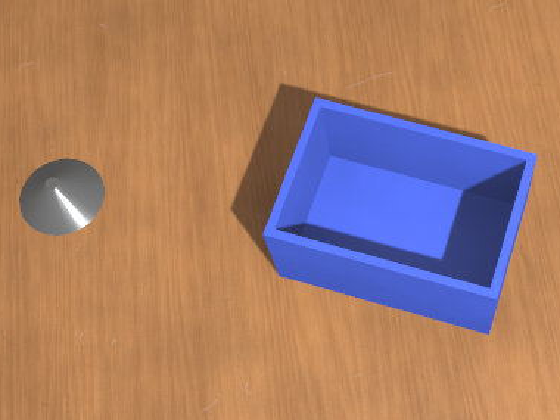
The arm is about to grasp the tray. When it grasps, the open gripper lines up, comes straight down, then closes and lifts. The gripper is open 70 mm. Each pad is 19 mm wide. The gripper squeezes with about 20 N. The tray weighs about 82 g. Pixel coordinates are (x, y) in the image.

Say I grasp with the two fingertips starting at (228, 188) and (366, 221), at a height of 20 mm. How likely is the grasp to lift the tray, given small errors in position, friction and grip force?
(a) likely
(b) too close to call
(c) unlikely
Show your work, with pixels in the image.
Way in: clear.
The fingers overlap it by 32 mm from their tips.
Width at the pads: 4 mm
Once gripped, the pads press on it head-on.
Weight: about 82 g
Center of mass: (403, 222), 52 mm horizontally from the middle of where it's gripped
The pads can hold that.
Answer: a
